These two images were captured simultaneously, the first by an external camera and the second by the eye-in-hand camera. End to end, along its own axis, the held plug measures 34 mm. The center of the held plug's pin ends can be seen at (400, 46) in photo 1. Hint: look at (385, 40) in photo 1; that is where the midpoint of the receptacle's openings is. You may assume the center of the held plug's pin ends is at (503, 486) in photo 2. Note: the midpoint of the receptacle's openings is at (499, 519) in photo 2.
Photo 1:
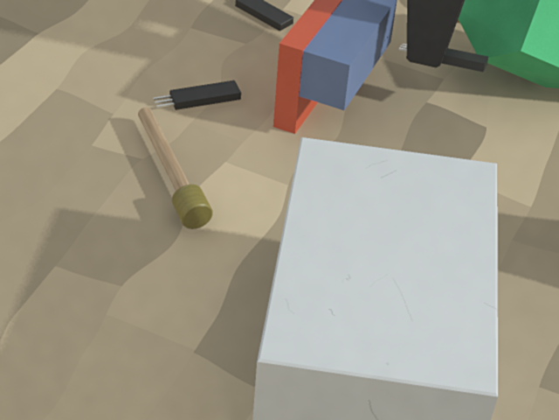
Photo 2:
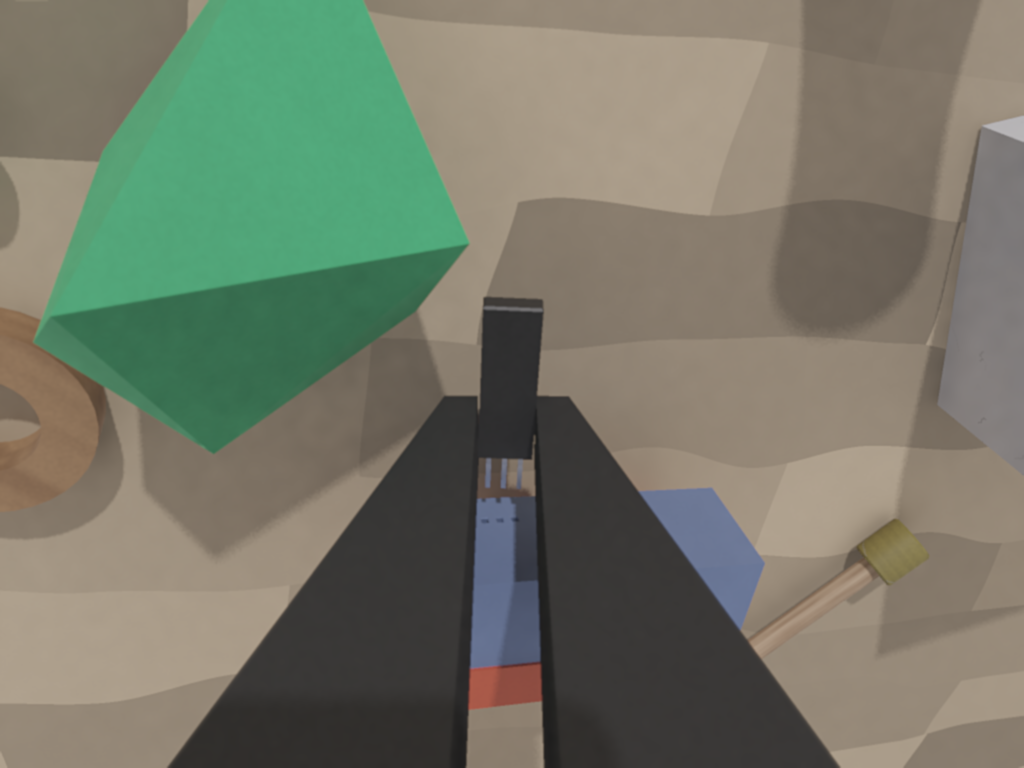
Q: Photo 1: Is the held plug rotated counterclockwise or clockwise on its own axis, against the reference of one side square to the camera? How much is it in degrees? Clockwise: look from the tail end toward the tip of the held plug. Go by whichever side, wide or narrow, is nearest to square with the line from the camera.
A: Unclear from this view: somewhere between 0.0° and 32.0° counterclockwise. I'd look again from closer, or from another side.
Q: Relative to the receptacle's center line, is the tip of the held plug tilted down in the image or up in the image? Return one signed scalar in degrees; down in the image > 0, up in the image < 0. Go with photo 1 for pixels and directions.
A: 5.0
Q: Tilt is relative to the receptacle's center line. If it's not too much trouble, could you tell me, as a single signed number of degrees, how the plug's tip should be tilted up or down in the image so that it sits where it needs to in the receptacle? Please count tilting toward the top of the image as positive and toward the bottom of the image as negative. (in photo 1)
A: +5.0°
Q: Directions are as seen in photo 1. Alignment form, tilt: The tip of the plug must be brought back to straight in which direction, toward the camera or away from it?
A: The tip must be brought back 3.2° away from the camera.
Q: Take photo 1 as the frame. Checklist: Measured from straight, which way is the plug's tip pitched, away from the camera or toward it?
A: The tip is pitched 3.2° toward the camera.
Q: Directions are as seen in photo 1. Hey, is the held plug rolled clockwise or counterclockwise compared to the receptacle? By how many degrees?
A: Clockwise, 13.6°
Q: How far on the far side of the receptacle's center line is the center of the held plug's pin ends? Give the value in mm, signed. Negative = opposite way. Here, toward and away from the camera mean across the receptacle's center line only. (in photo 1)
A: 0.5
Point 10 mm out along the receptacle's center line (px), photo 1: (409, 48)
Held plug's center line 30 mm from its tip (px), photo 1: (475, 62)
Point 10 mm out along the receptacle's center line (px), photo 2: (507, 471)
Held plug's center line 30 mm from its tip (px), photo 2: (511, 327)
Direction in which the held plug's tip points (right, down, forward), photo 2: [-0.05, 0.83, 0.55]
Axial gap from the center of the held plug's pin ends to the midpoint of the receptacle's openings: 6.4 mm
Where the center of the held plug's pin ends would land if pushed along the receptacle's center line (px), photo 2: (498, 517)
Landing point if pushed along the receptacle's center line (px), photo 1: (385, 42)
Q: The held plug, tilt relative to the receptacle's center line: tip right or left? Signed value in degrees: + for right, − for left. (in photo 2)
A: 4.4
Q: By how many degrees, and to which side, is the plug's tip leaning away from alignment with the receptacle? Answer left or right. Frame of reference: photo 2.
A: 4.4 degrees, right
